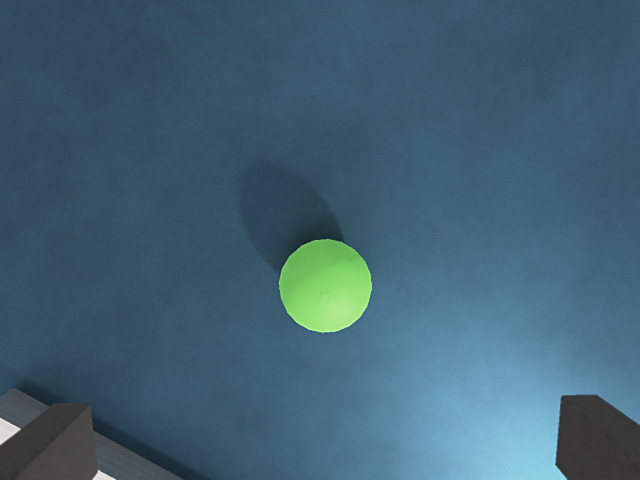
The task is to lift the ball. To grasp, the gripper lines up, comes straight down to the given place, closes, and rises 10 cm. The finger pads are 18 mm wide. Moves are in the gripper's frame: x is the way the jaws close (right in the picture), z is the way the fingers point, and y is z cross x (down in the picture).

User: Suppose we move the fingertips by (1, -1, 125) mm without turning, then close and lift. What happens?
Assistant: It's held firmly, and lifts cleanly.
